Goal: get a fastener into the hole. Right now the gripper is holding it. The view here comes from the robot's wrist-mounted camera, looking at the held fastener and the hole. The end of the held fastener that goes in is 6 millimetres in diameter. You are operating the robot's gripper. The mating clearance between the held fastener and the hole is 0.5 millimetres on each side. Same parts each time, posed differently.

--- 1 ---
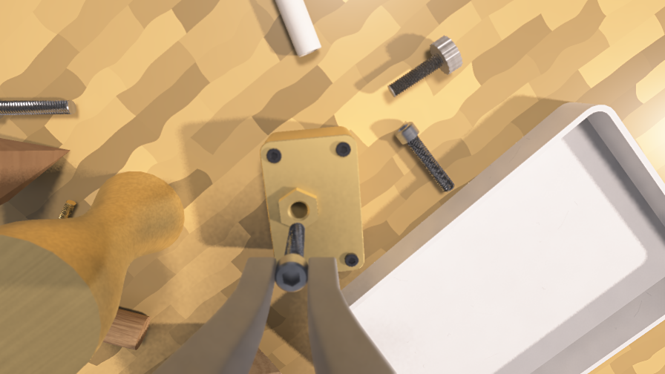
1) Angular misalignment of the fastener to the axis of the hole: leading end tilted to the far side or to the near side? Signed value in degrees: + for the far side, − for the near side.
+1
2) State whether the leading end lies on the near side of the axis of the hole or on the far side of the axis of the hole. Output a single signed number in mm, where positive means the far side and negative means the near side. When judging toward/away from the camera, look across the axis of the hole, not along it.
+3.9
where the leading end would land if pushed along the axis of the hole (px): (298, 220)

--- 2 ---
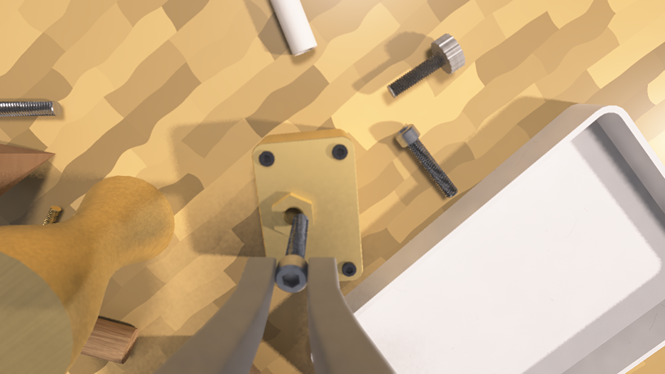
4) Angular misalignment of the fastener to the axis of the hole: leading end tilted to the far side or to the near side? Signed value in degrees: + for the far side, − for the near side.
-7
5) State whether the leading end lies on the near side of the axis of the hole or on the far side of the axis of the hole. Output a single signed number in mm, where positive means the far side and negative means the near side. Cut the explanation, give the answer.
+0.5
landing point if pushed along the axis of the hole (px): (301, 219)

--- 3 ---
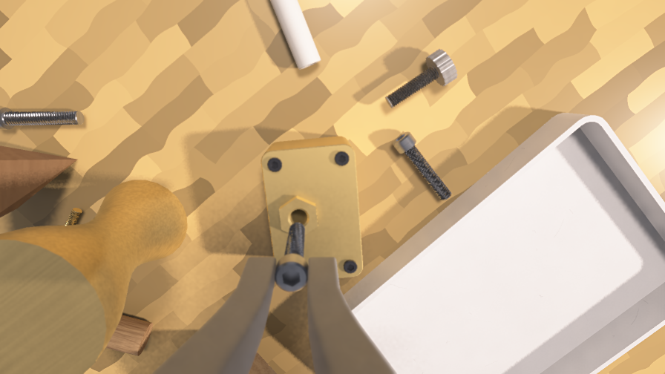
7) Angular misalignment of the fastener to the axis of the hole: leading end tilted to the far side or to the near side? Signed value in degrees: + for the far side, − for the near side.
0
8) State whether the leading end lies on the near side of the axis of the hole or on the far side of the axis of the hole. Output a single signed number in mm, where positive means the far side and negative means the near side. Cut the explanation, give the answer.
0.0
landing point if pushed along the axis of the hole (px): (298, 218)

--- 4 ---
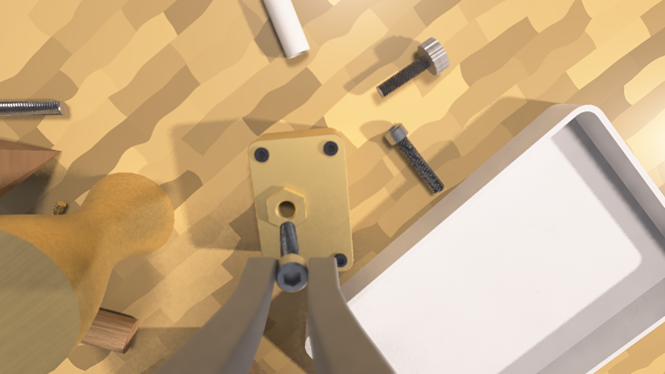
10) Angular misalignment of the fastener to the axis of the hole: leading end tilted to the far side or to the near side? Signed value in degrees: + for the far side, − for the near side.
0
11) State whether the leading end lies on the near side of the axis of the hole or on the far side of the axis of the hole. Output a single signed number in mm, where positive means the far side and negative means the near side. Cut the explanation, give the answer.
+3.6
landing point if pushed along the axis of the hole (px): (289, 219)

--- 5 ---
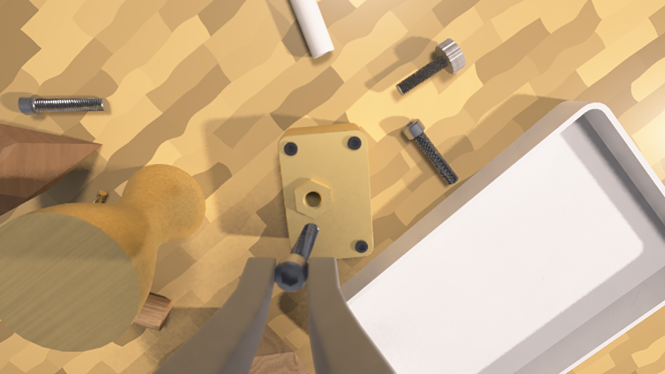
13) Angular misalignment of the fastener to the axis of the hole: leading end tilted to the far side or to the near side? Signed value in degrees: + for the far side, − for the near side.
+1
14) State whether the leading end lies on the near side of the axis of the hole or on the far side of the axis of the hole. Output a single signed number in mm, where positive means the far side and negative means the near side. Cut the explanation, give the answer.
+4.3
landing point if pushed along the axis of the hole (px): (312, 209)

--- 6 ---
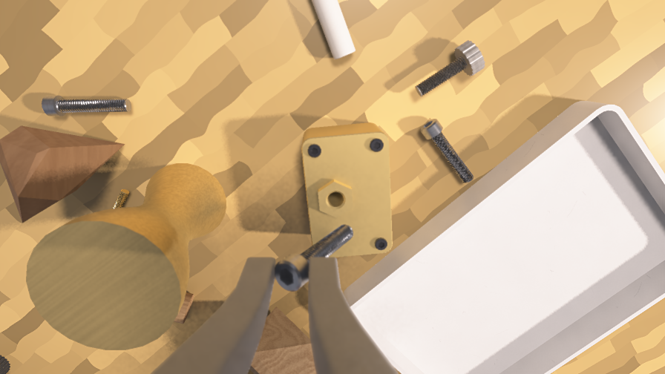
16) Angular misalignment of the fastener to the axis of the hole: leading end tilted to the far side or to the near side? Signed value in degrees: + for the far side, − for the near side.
+8
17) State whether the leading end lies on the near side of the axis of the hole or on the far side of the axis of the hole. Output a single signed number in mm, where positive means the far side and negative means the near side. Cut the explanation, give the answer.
+0.9
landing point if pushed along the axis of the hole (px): (340, 201)

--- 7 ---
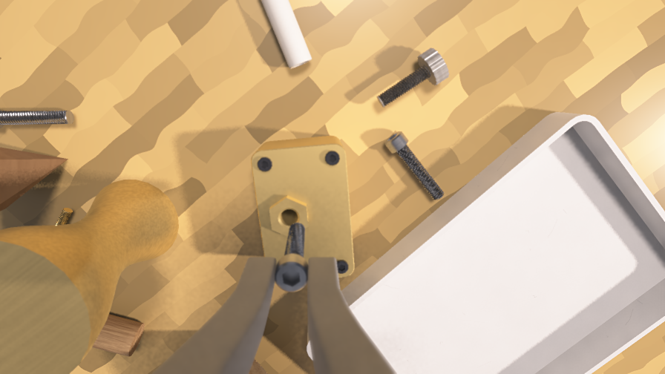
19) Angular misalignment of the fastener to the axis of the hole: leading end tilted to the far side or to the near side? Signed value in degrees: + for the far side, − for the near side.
0
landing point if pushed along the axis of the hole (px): (298, 218)

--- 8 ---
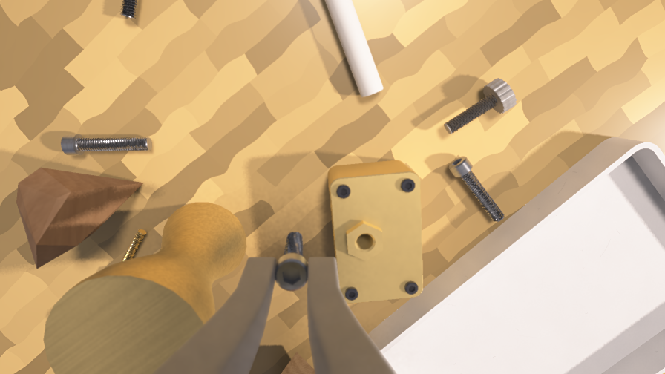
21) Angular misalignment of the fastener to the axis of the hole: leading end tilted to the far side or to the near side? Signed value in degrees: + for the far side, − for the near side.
+6
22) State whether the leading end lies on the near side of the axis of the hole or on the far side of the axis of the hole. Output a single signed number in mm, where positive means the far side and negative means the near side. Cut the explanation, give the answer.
-11.2
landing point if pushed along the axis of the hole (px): (296, 224)
